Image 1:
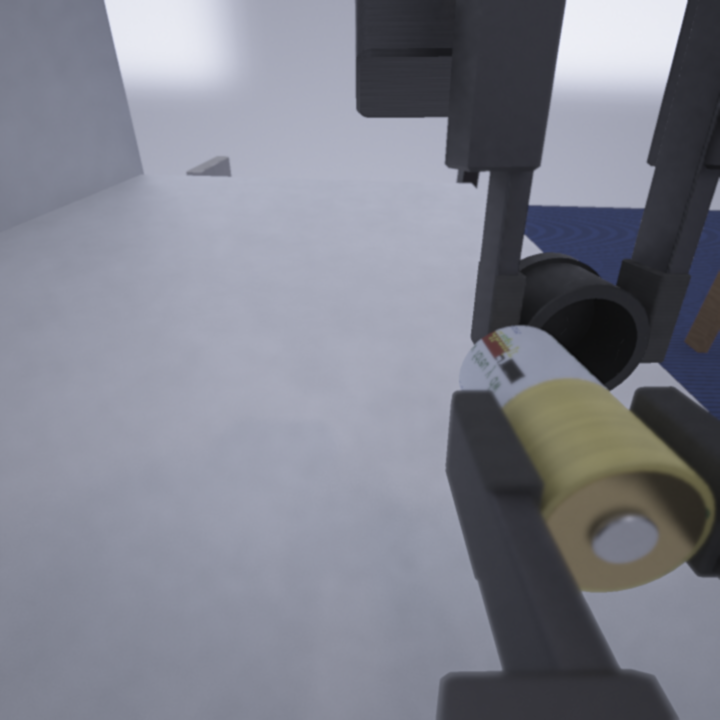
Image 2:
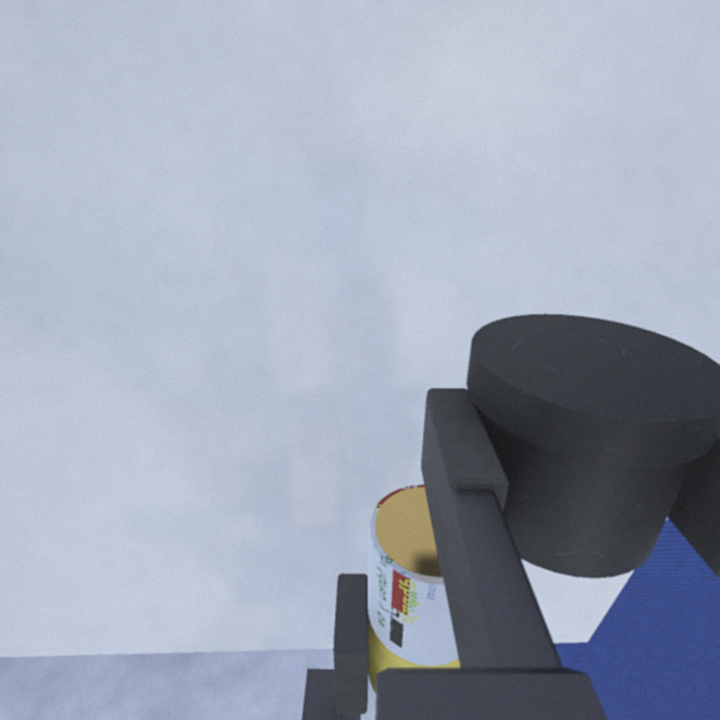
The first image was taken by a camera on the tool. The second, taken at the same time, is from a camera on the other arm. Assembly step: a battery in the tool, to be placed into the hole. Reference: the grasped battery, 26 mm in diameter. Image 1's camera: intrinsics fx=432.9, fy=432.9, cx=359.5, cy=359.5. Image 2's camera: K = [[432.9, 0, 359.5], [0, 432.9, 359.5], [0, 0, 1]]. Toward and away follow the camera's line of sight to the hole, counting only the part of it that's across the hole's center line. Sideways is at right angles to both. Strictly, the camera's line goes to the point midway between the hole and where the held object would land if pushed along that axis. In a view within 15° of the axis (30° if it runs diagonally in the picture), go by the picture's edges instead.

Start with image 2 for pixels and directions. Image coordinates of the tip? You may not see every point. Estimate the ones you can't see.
[431, 526]
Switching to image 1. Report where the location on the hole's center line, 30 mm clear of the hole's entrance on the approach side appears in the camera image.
[653, 408]
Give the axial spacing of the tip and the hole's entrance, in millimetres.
10 mm
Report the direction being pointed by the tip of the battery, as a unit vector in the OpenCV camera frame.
[-0.01, -0.43, 0.90]
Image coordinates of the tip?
[511, 374]
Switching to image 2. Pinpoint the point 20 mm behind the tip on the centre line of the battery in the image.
[424, 589]
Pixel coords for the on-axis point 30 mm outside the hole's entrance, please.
[525, 600]
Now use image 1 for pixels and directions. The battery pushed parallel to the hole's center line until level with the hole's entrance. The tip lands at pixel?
[499, 357]
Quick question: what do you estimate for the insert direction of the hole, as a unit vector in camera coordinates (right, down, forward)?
[-0.01, -0.43, 0.90]
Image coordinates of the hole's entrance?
[583, 347]
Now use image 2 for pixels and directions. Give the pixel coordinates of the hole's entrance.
[551, 500]
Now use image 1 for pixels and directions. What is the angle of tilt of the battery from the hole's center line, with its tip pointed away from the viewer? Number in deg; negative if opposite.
0.0
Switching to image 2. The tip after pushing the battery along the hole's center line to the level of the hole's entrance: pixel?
[434, 491]
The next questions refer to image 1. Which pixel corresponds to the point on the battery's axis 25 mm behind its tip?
[551, 433]
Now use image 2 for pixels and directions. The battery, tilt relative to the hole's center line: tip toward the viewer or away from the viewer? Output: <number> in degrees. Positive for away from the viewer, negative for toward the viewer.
0.0
